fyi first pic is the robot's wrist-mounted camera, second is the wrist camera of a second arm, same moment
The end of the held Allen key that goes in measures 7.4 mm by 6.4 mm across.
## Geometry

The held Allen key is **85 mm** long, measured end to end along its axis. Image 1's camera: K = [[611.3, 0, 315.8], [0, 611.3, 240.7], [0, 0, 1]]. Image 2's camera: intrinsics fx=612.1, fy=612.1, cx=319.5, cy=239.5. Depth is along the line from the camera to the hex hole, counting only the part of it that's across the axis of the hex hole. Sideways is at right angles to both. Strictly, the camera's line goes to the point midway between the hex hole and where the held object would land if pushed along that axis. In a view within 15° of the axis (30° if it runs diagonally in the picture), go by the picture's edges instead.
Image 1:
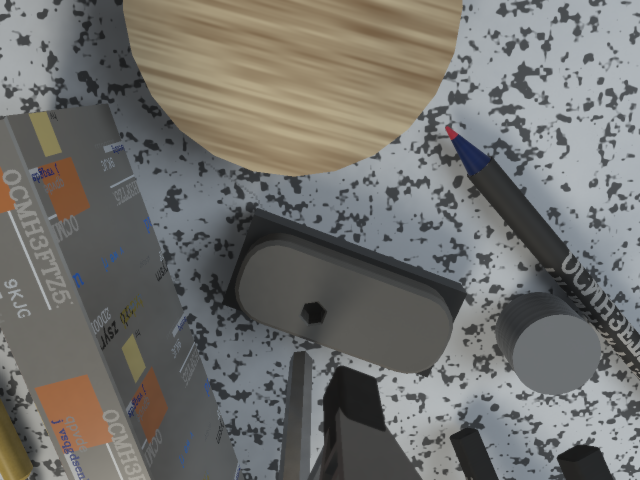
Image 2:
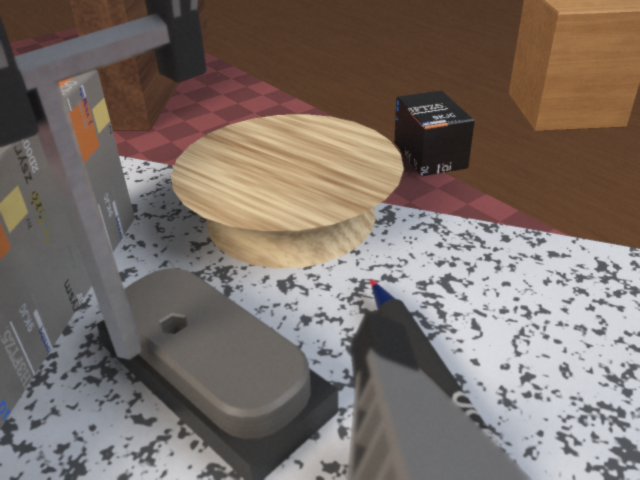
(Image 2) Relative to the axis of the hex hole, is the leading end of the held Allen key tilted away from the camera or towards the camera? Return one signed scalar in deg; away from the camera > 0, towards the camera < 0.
2
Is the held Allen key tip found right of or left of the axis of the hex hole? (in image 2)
left
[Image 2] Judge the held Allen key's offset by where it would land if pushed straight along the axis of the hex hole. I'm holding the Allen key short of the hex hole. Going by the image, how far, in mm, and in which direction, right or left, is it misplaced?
13.4 mm, left
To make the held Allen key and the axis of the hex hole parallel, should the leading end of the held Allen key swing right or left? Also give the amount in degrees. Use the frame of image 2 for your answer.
left, 1°
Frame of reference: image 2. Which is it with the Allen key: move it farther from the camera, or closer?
Move it farther from the camera, 7.9 mm.
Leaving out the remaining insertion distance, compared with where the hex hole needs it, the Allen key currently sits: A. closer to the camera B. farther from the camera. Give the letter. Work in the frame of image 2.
A
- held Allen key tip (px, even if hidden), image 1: (301, 359)
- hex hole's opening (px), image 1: (312, 313)
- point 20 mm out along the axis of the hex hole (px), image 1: (311, 339)
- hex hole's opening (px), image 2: (172, 323)
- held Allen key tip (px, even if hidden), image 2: (129, 350)
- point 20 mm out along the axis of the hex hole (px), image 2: (160, 271)
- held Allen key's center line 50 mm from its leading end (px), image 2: (80, 203)
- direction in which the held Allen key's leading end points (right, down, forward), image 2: [0.03, 0.78, 0.62]
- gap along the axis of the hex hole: 2.0 mm
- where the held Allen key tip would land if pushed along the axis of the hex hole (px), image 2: (131, 355)
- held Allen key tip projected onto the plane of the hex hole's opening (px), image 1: (301, 356)
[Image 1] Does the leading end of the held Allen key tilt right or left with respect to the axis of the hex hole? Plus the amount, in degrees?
left, 1°
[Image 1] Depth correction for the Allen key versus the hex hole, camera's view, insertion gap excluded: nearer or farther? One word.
nearer
